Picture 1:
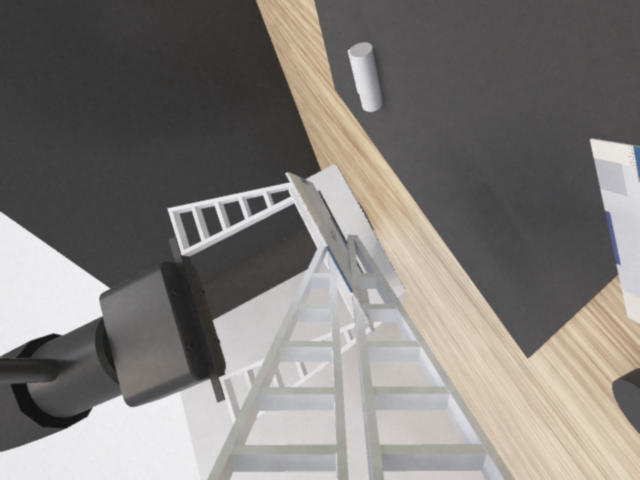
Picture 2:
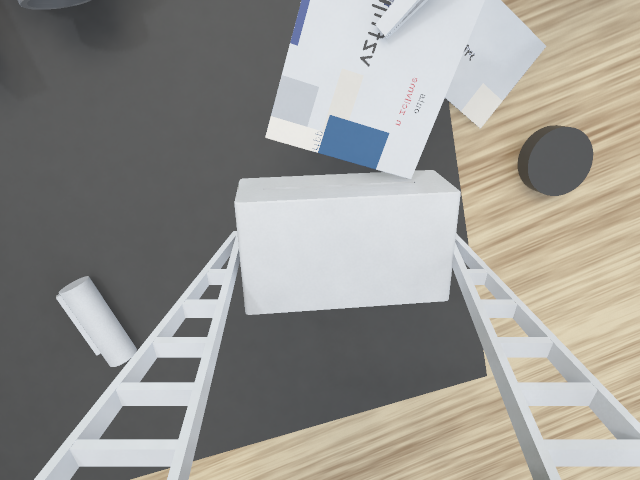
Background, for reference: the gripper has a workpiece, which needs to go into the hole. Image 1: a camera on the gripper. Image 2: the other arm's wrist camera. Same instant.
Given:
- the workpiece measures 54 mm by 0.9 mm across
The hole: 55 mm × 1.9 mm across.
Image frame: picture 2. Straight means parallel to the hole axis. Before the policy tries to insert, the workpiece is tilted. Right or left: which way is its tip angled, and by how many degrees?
Left, 19 degrees

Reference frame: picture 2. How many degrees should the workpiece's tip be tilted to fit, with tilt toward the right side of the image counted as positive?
19°
